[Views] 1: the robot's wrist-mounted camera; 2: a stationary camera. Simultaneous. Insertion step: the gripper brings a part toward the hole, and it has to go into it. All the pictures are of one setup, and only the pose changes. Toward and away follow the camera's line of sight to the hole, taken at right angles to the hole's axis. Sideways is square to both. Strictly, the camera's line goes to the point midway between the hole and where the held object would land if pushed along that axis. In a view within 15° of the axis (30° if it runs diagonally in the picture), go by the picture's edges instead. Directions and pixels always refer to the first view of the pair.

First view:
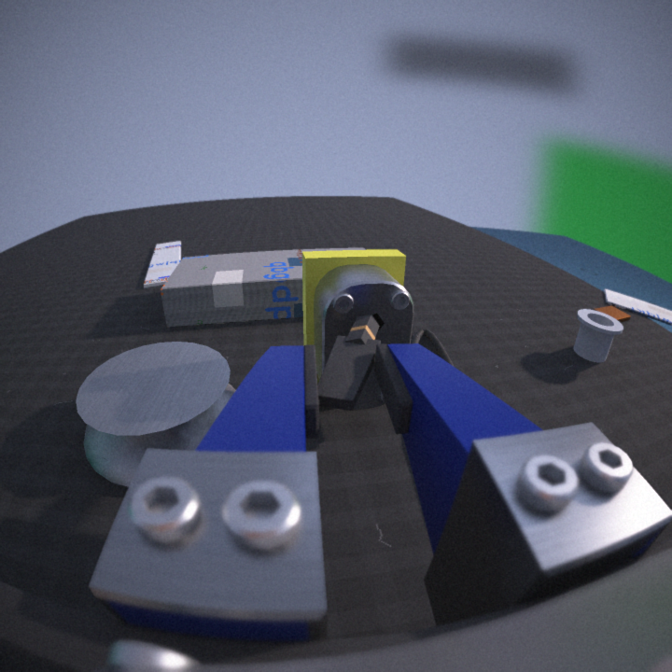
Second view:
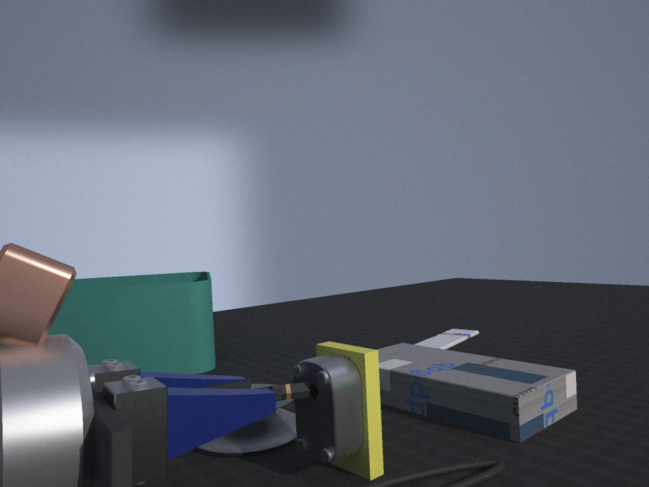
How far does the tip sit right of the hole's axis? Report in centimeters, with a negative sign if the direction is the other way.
-0.10

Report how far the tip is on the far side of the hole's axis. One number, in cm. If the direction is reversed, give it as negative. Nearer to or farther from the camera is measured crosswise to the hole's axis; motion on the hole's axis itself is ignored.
-0.19

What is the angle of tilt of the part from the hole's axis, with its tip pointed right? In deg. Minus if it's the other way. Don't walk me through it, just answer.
21

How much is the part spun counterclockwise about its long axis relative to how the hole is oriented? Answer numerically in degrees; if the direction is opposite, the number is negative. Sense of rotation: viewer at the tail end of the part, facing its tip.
1

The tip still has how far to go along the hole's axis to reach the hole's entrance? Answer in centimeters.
0.12 cm

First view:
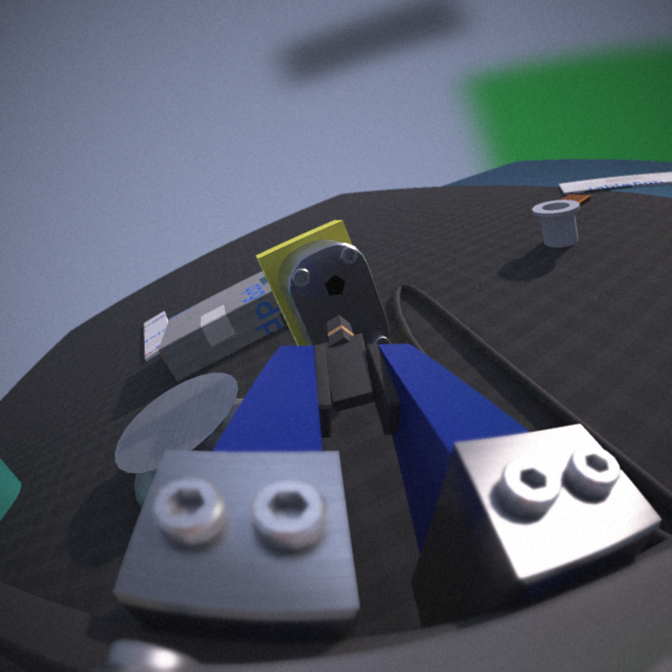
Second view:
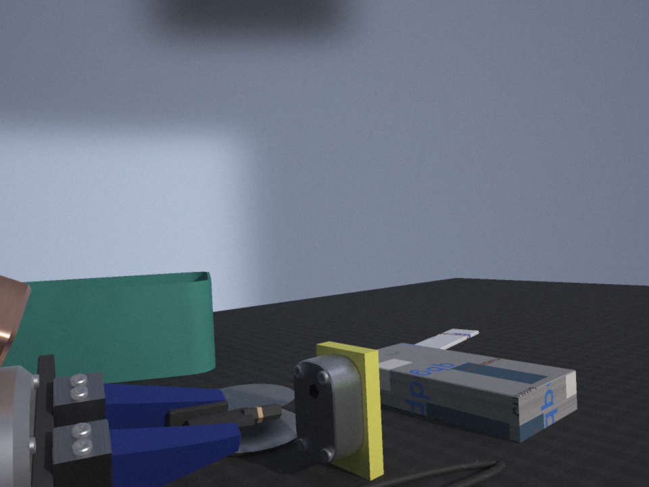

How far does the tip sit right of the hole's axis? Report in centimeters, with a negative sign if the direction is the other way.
-0.40

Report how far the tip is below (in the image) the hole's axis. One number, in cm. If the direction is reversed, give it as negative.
0.82

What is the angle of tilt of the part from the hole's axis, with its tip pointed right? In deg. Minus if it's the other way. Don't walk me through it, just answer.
14

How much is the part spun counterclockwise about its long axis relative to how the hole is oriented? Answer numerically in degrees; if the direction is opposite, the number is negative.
-7

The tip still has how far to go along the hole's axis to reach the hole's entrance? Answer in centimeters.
1.35 cm

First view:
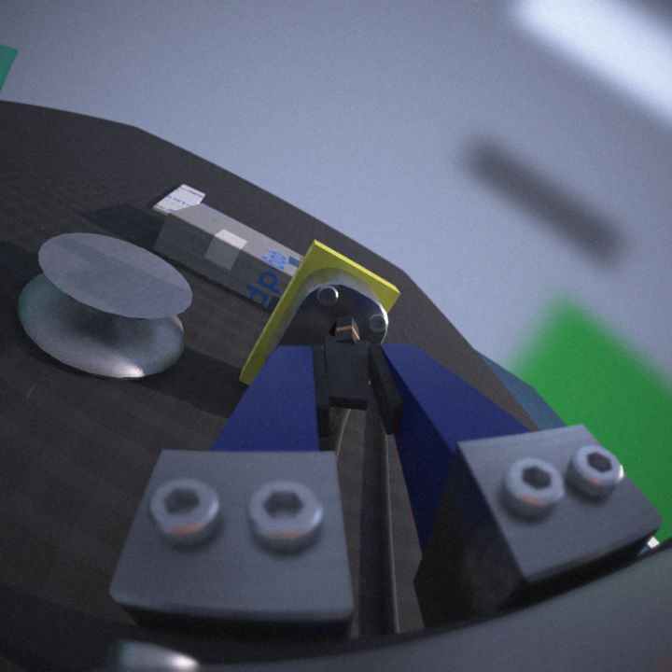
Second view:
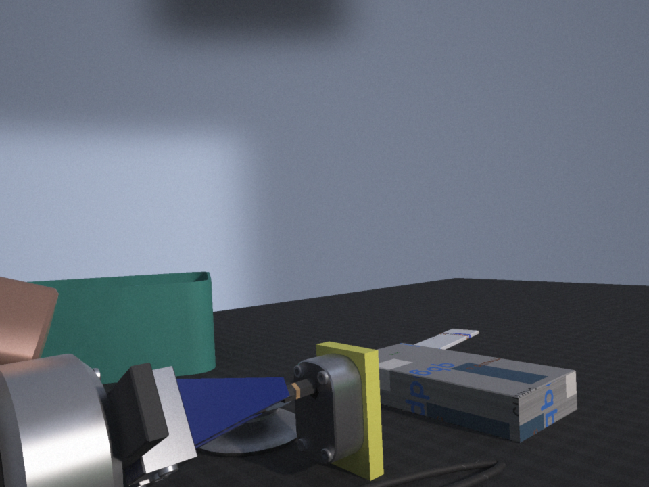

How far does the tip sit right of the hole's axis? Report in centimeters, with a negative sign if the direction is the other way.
0.18

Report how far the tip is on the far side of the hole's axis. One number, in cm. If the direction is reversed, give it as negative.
-0.20

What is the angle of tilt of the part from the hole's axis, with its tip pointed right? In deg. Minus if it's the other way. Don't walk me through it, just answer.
6

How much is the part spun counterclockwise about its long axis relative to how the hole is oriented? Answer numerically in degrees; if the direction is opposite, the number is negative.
24

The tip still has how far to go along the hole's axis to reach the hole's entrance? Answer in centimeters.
0.04 cm

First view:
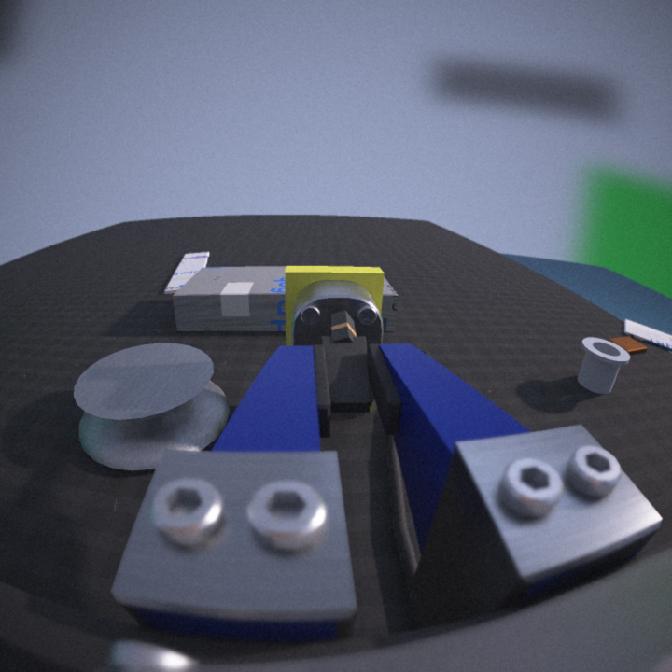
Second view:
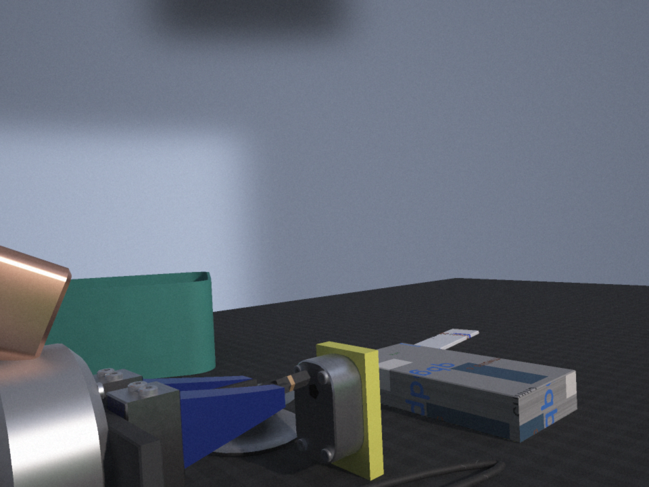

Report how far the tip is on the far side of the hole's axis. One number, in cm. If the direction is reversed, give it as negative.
-0.69

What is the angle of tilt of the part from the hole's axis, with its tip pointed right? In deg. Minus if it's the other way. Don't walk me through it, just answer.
4

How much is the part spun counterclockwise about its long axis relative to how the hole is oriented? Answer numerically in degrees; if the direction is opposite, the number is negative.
1

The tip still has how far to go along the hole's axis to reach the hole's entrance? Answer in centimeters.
0.32 cm

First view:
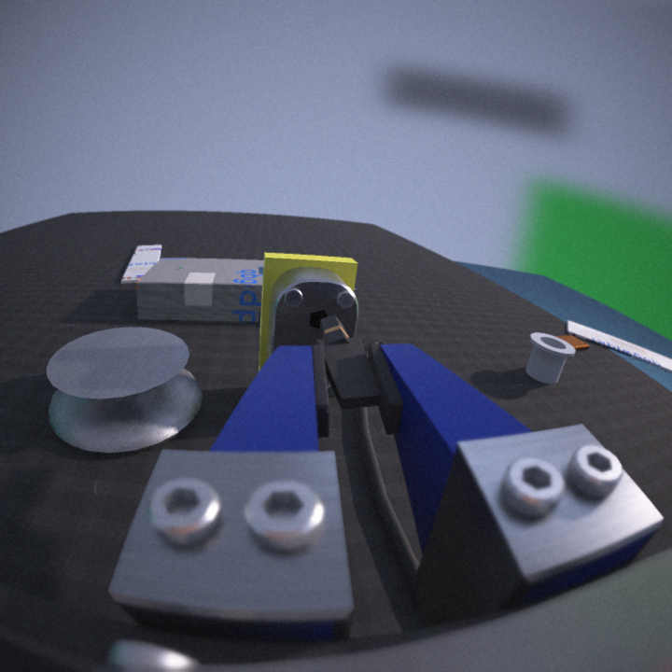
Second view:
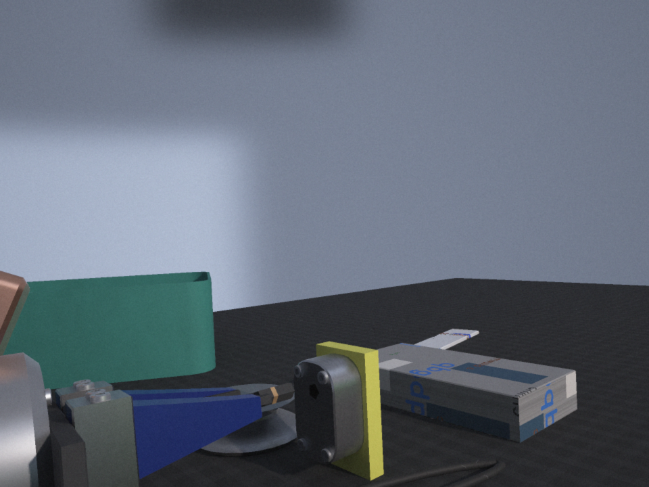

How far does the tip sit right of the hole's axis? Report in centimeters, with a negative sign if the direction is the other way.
0.22

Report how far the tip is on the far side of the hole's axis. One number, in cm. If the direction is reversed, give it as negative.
-0.29

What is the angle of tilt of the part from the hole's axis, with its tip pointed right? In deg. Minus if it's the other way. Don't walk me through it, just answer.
3

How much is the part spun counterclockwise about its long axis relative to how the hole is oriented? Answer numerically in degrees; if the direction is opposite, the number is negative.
6

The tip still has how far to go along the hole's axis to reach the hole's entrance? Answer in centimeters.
1.24 cm
